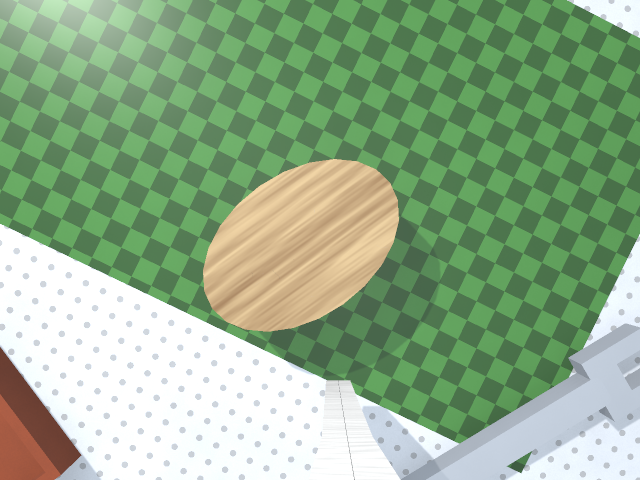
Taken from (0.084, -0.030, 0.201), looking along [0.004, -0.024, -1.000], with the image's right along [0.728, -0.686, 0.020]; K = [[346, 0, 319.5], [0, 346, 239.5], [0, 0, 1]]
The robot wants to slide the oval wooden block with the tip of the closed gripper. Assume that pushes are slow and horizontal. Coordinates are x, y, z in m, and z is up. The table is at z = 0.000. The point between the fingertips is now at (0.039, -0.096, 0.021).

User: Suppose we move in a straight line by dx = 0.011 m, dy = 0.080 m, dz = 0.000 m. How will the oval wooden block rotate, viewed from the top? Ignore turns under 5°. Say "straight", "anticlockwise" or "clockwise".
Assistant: clockwise

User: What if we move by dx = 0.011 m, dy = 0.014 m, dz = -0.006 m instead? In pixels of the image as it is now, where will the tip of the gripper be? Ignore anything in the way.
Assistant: (333, 349)

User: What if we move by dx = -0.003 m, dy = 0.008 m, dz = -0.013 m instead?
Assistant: (323, 369)

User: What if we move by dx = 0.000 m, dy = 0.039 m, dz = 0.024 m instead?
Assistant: (282, 346)

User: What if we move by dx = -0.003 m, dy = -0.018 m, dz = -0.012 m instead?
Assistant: (354, 404)
